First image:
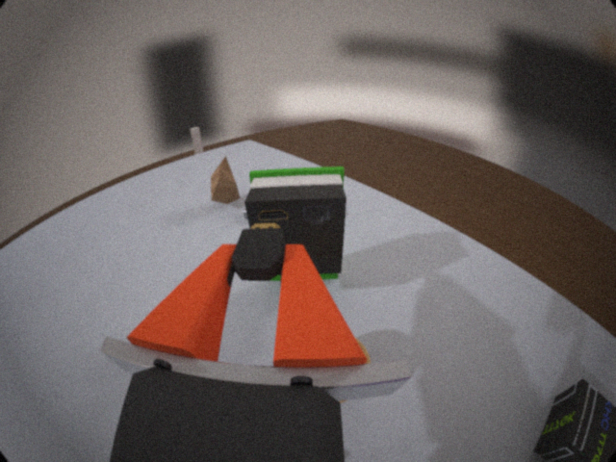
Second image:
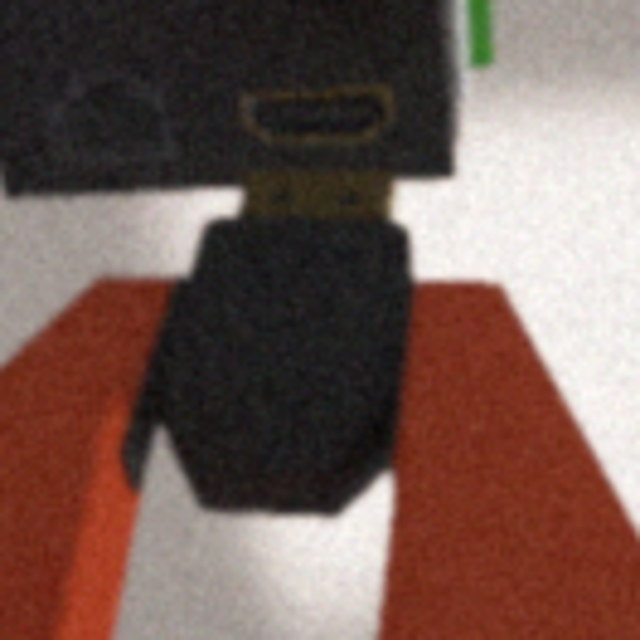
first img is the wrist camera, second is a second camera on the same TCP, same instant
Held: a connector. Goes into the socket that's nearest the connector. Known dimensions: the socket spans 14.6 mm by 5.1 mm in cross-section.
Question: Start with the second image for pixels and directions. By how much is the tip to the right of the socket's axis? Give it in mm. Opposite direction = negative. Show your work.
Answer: Tip at [323, 187], socket at [317, 116]
Gap along the axis ≈ 11.9 mm
Pushed straight in, it lands at [338, 121]
Its miss has a component of 21.2 px to the right
Scale that way ≈ 9.7 px/mm
Offset = 21.2 / 9.7 = 2.2 mm
Final answer: 2.2
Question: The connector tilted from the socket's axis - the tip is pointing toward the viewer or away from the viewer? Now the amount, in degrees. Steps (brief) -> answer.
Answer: Tip at [323, 187]
30 mm back along its center line: [274, 444]
If it were straight, that would be at [276, 417]
The difference has a component of 28.3 px away from the viewer
At about 8.92 px/mm, that's 28.3 / 8.92 = 3.2 mm
Its tail end leans asin(3.2 / 30) = 6° that way, so its tip points toward the viewer
Final answer: 6° toward
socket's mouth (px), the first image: [272, 215]
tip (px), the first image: [265, 227]
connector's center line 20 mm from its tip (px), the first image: [259, 251]
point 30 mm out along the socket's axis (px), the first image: [265, 253]
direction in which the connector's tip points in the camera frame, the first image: [-0.04, -0.49, 0.87]
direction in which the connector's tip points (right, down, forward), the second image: [0.00, -0.66, 0.75]
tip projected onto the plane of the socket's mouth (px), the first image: [268, 214]
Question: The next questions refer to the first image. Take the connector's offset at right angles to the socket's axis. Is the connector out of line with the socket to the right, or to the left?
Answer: left
